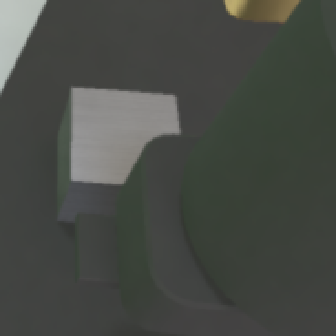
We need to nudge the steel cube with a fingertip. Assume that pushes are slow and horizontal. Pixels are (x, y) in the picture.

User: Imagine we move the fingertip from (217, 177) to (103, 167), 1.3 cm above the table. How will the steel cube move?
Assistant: It slides along with almost no turn.
